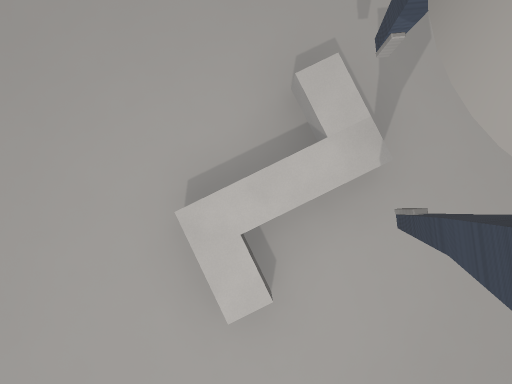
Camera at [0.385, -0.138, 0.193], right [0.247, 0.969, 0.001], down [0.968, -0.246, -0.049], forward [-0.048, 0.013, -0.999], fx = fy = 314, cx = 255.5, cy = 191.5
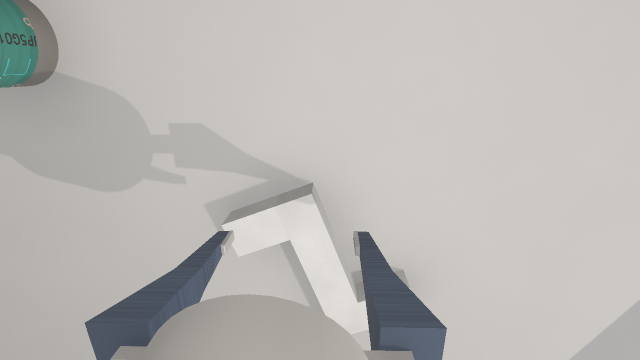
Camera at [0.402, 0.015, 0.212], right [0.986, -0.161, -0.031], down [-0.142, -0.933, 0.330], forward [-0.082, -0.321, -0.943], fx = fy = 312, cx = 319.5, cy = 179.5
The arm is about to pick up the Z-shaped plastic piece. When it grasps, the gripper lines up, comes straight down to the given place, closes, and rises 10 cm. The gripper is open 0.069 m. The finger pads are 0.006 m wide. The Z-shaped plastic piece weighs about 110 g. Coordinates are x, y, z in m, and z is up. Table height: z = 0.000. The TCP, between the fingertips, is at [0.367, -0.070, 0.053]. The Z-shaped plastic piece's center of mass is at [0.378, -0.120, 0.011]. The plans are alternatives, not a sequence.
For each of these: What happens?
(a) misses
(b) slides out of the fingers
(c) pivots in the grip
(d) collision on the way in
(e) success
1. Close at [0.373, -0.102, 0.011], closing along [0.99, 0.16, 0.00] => e
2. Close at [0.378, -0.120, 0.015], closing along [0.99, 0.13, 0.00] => e
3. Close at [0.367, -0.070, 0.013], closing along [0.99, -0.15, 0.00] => d
